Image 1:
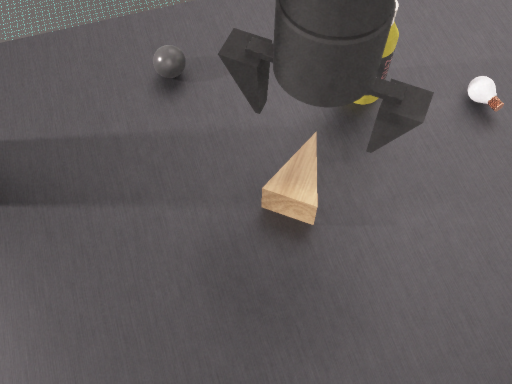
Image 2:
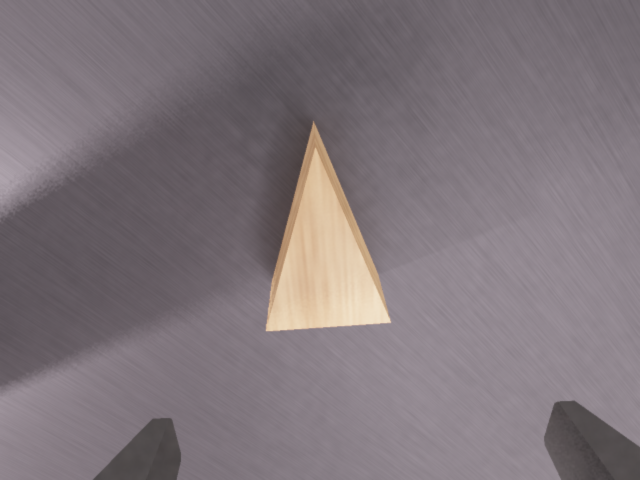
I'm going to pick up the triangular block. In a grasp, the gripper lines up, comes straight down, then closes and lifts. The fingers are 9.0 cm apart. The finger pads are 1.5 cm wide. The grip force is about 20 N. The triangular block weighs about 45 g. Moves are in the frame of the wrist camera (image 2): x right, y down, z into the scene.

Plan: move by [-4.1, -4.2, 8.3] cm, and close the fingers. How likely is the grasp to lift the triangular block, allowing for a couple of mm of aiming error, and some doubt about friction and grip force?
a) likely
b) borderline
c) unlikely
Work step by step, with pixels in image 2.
Open fingertips: [142, 251] and [354, 243]
Their height above the table: 1.8 cm
Way in: a finger hits the triangular block at [364, 260].
Answer: c

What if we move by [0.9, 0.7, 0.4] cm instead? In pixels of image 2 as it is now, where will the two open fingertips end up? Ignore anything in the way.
[216, 457] and [576, 441]

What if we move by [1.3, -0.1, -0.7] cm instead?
[223, 447] and [622, 429]

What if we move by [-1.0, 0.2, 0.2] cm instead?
[136, 442] and [504, 426]

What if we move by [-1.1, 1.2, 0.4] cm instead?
[136, 476] and [497, 460]
